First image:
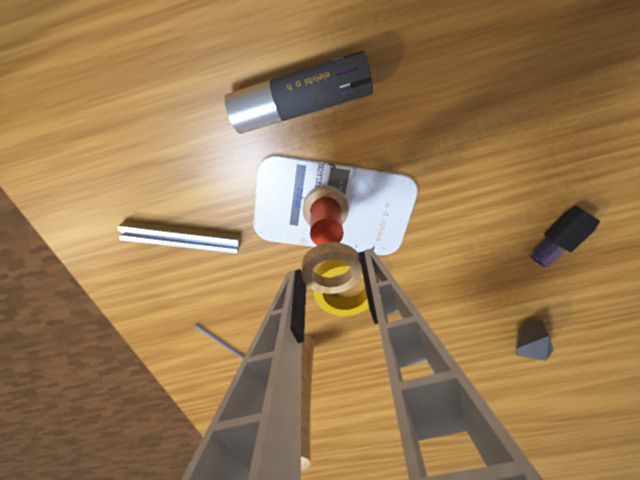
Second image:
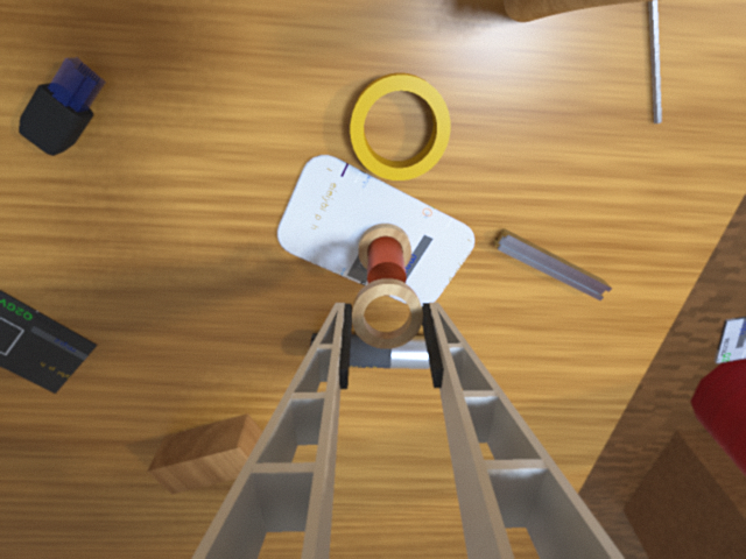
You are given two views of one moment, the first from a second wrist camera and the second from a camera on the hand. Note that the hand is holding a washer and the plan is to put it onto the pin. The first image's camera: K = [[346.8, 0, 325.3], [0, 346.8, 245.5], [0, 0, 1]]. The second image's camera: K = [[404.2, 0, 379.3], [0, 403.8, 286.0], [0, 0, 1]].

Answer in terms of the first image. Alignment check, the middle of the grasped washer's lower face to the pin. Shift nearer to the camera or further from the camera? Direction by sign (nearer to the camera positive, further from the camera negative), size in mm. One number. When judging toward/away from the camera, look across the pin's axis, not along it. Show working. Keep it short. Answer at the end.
The first image: leading end at (331, 263), pin at (326, 233)
The second image: leading end at (386, 310), pin at (387, 279)
Let g be the gap along the axis, d the offset away from the first image's camera, and s the offset to the right in the first image
s ≈ 1.4 mm
In the first image it looks 13.0 mm out along the axis: 0.5 g + 0.87 d - 0.01 s = 13.0
In the second image it looks 11.7 mm out along the axis: 0.51 g - 0.81 d - 0.29 s = 11.7
Solving: g = 24.8 mm, d = 0.7 mm
=> 0.7

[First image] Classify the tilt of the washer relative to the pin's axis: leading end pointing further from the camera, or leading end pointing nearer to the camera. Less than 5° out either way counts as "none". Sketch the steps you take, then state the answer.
If it were straight, the washer would be seen about 35° from end-on
It's seen about 46° from end-on
Its back end leans 46 - 35 = 11° further from the camera, so its leading end points nearer to the camera
=> Nearer

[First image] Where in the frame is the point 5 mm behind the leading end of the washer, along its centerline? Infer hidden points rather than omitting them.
(332, 272)

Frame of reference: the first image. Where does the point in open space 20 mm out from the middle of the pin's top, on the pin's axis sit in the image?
(327, 256)

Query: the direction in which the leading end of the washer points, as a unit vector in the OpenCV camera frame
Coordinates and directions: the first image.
[-0.06, -0.68, 0.73]

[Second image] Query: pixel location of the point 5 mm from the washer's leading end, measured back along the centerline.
(387, 316)

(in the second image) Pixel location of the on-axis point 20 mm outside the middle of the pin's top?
(388, 305)

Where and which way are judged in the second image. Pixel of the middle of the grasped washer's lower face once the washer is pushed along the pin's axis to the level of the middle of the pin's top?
(384, 277)

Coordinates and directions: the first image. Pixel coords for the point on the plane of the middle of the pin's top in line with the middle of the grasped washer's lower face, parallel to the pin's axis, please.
(329, 235)
